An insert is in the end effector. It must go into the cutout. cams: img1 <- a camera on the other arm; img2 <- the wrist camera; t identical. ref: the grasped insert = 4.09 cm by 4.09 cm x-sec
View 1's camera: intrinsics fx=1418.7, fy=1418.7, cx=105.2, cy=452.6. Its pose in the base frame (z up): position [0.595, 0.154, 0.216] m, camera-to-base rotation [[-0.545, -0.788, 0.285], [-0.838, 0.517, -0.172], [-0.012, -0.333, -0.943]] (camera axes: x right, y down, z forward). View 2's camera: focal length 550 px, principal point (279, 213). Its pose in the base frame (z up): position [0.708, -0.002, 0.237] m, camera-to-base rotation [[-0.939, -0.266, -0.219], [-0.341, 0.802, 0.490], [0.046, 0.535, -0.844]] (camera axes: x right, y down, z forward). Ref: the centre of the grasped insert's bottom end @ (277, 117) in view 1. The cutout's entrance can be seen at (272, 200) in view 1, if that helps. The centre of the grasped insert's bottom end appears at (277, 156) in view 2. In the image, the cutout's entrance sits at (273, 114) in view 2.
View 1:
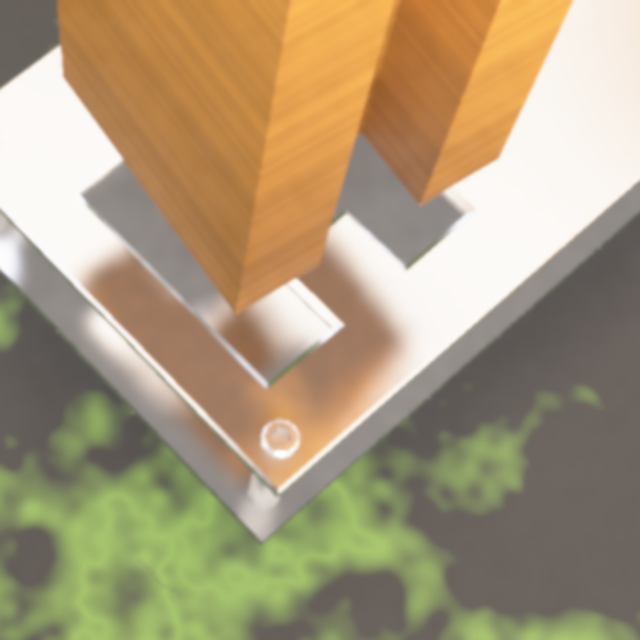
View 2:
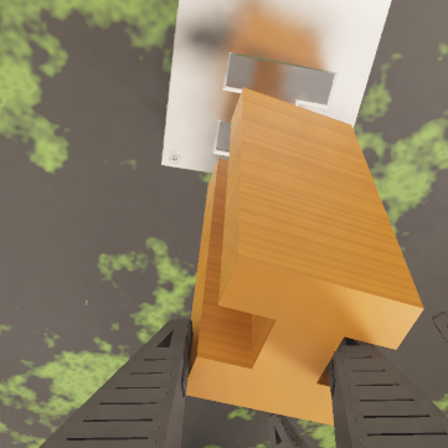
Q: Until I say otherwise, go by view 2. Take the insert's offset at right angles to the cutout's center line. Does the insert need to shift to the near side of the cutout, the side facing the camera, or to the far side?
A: near

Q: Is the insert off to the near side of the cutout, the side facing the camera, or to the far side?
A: far

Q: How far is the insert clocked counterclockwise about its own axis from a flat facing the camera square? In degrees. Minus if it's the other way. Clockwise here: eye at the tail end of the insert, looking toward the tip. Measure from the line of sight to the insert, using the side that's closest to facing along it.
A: -26

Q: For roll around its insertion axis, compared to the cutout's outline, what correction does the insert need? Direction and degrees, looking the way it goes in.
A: Counterclockwise 9°

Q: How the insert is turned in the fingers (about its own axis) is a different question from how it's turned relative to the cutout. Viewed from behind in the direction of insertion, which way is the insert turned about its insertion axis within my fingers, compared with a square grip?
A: Clockwise
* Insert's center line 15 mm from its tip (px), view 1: (290, 48)
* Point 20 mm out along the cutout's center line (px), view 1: (287, 127)
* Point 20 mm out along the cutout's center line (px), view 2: (275, 135)
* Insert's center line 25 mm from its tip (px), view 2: (281, 190)
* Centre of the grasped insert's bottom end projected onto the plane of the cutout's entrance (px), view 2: (274, 125)
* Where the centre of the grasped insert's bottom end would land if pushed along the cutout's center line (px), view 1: (258, 223)

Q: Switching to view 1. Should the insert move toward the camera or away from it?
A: away
